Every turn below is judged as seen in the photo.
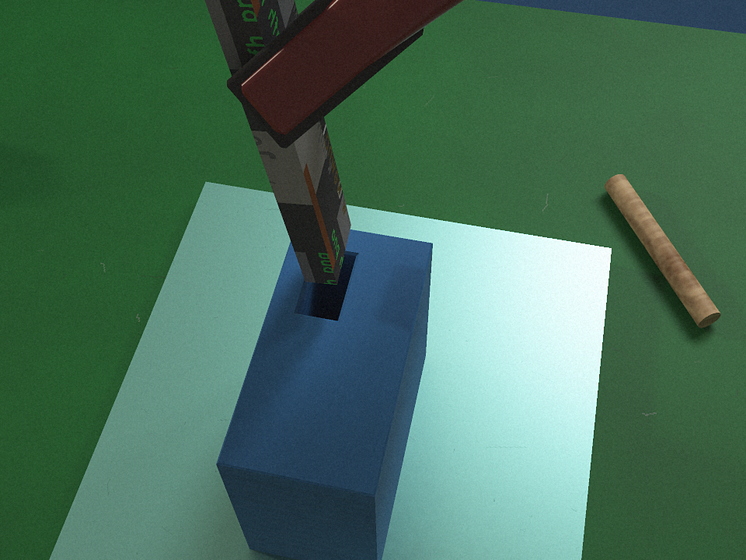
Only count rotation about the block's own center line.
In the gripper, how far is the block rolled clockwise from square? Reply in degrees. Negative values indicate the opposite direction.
10
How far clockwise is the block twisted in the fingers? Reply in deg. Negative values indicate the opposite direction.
10
